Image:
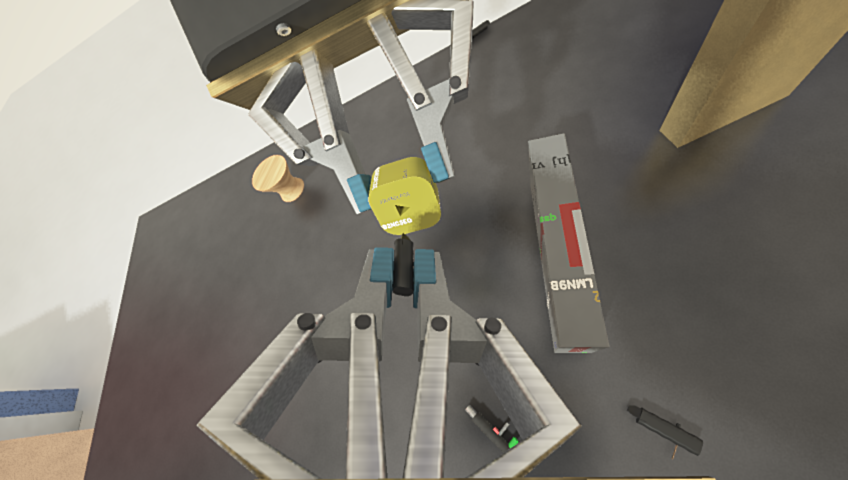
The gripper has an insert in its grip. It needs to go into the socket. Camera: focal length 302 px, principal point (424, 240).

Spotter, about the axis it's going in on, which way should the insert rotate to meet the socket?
Counterclockwise
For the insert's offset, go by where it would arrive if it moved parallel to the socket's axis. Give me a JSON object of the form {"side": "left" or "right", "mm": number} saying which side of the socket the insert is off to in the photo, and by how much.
{"side": "right", "mm": 1.2}
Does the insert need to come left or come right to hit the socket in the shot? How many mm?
Left, 1.2 mm
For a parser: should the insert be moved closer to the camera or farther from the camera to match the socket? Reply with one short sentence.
It should be moved closer to the camera.
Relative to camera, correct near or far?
Near
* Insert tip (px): (404, 235)
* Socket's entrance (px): (401, 209)
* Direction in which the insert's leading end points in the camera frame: [-0.04, -0.68, 0.73]
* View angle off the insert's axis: 42°
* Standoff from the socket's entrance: 12.3 mm
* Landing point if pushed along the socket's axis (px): (404, 216)
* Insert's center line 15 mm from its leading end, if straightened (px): (403, 263)
